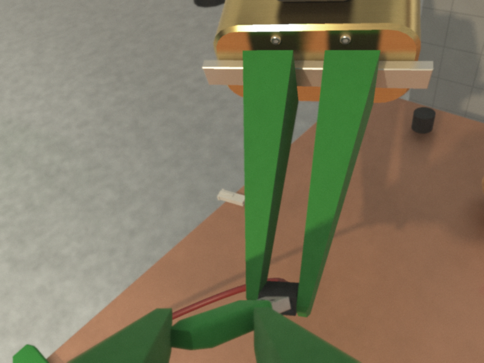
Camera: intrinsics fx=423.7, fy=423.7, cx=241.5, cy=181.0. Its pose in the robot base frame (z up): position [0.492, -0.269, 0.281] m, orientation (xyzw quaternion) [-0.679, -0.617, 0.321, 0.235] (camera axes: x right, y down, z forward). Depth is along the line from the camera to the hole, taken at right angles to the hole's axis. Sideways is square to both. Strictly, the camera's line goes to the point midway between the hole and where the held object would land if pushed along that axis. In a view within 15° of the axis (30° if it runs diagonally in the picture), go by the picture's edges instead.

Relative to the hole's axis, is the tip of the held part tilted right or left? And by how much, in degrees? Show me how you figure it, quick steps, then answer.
Tip at [278, 302]
30 mm back along its center line: [218, 324]
If it were straight, that would be at [265, 331]
The difference has a component of 46.3 px left
At about 3.17 px/mm, that's 46.3 / 3.17 = 14.6 mm
Its tail end leans asin(14.6 / 30) = 29° that way, so its tip points right
Answer: Right, 29°
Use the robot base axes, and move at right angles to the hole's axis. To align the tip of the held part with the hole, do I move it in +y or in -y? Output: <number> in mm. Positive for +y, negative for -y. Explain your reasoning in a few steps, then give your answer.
Move right ≈ 0.0 mm, along [0.44, 0.85, -0.29]
Move away from the camera ≈ 2.5 mm, along [0.55, -0.51, -0.67]
y: 0.0 × 0.85 + 2.5 × -0.51 = -1.3 mm
Answer: -1.3
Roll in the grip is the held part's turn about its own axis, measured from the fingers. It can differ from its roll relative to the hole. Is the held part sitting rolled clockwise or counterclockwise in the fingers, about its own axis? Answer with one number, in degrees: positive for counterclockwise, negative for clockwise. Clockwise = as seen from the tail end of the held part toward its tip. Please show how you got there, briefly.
Across its tip, its midline runs from [276, 296] to [279, 308]
Square in the fingers, that would run from [278, 296] to [277, 308]
So it's rolled about 15° counterclockwise
Answer: +15
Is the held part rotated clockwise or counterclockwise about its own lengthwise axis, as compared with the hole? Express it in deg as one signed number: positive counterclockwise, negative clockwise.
+13
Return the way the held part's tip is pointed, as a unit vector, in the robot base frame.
[-0.52, 0.65, -0.55]
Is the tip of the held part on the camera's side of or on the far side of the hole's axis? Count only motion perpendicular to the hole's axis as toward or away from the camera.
Camera's side
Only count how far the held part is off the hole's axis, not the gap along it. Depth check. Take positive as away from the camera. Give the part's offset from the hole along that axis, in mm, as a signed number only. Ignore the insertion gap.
-2.5
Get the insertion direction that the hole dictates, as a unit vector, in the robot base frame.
[-0.71, 0.14, -0.69]
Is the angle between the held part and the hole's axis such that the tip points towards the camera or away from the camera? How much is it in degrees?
Towards, 16°
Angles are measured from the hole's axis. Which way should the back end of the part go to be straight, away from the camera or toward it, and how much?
Toward the camera, 16 degrees.
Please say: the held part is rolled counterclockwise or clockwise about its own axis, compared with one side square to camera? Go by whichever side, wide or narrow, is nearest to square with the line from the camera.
Clockwise
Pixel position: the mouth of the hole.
[276, 305]
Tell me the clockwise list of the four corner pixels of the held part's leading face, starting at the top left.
[265, 296], [289, 296], [291, 308], [267, 308]
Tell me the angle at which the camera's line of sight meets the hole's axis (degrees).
19°
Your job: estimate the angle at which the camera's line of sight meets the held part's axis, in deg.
44°
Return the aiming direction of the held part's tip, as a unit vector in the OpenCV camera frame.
[0.71, -0.04, 0.70]
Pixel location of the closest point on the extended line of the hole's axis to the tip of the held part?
[275, 308]
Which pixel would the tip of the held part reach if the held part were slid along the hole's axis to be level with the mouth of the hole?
[279, 299]
